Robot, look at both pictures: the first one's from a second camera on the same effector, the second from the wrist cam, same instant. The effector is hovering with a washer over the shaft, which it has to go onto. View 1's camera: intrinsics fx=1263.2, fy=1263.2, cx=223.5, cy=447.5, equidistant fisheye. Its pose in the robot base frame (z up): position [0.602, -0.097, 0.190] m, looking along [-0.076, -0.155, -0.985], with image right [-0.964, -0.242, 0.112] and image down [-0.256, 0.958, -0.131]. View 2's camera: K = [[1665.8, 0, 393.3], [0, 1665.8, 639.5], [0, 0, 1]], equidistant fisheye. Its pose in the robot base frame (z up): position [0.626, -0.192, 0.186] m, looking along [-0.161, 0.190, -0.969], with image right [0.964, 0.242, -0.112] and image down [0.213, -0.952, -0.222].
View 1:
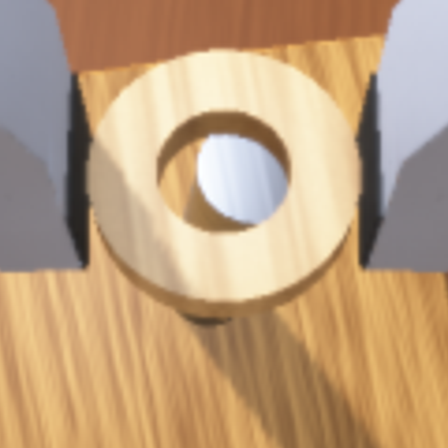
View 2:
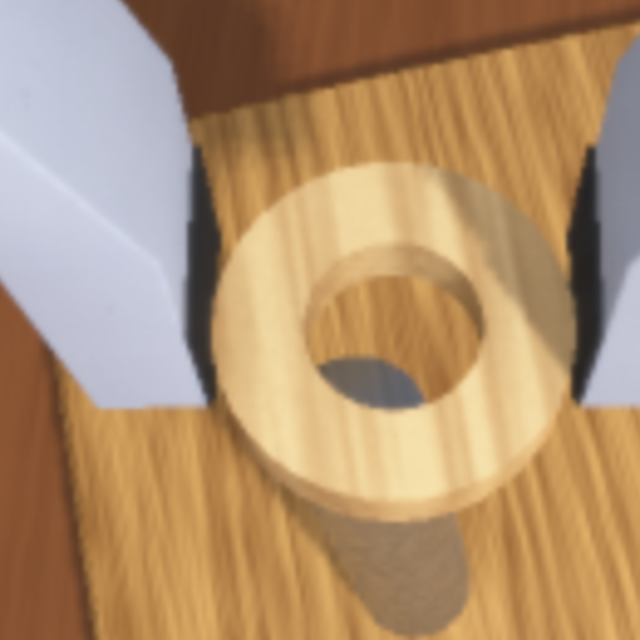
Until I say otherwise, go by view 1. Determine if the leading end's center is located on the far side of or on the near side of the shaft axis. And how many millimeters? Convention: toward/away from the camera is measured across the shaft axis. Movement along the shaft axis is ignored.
5.5 mm to the near side

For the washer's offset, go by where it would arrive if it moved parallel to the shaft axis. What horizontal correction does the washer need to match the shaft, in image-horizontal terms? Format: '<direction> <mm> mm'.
right 2.2 mm

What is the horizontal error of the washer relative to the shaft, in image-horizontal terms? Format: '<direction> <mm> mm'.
left 2.2 mm
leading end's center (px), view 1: [223, 194]
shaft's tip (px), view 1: [253, 170]
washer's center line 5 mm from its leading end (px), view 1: [223, 176]
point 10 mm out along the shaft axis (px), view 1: [266, 138]
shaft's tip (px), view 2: [353, 425]
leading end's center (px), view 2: [393, 354]
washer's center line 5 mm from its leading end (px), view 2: [393, 332]
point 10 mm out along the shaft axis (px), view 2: [336, 381]
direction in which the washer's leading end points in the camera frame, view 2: [0.00, 0.18, 0.98]
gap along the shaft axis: 4.3 mm
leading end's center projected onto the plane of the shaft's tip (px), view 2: [399, 373]
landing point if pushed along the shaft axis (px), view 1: [219, 206]

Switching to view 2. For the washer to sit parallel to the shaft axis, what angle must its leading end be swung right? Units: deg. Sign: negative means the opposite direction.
5

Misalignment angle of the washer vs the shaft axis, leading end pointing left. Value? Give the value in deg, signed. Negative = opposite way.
5
